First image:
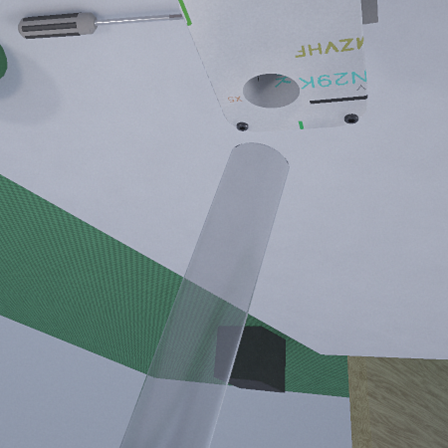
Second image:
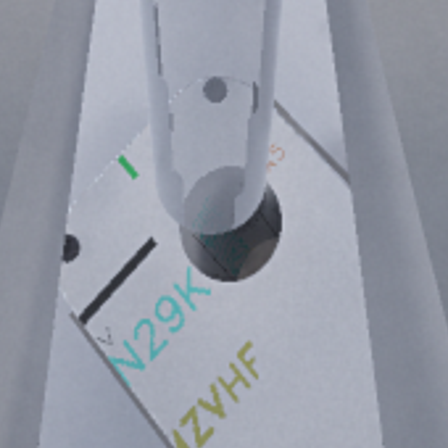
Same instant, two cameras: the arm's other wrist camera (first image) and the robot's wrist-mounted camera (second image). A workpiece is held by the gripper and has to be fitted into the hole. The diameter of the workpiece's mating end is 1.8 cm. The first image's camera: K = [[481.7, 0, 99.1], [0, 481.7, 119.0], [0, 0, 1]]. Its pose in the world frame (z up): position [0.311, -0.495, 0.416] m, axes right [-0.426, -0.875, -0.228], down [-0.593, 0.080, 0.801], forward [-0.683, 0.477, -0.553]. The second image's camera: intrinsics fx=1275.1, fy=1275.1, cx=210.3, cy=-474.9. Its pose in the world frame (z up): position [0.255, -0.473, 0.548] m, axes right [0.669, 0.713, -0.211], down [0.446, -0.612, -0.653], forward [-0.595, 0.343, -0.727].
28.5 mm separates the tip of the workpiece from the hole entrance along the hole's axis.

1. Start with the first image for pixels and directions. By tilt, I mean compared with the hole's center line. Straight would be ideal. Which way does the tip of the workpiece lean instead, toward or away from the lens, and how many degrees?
Away from the lens, 3.9°
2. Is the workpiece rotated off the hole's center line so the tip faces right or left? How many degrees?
11.9° right
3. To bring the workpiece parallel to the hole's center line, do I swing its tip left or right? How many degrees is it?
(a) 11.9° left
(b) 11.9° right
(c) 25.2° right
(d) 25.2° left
a
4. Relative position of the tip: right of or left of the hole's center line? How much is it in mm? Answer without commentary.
2.3 mm left
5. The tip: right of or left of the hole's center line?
Left
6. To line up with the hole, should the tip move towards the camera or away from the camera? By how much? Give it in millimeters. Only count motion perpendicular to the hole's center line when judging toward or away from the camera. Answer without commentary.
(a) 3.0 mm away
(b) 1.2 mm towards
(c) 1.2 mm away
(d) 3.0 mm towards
c
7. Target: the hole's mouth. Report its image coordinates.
[270, 91]
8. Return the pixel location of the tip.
[260, 159]
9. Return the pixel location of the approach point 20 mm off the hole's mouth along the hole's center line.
[268, 139]
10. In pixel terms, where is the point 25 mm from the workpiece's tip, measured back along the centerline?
[237, 227]
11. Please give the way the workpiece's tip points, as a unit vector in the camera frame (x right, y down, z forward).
[0.43, -0.73, 0.52]
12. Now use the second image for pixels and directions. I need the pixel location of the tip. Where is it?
[210, 174]
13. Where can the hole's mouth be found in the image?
[230, 222]
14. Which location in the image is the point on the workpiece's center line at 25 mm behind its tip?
[210, 116]
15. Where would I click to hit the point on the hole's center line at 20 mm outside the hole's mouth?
[206, 191]
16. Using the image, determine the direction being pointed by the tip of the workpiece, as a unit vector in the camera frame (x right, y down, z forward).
[0.00, 0.71, 0.71]
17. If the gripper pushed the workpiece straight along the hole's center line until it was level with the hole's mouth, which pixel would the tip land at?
[244, 220]
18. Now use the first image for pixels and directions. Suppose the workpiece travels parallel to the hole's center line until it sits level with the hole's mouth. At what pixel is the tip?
[263, 89]
